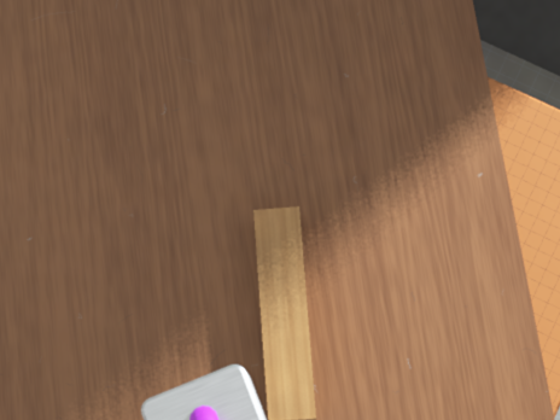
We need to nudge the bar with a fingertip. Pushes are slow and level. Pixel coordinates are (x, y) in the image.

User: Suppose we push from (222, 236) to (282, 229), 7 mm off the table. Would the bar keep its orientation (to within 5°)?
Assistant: No
